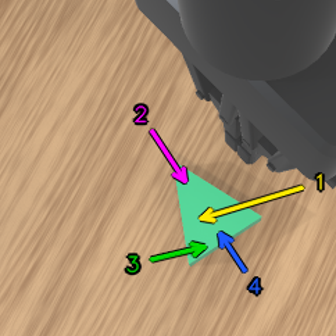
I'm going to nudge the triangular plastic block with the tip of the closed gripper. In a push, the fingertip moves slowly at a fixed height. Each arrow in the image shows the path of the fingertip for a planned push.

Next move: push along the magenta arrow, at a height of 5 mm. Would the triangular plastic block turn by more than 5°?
No
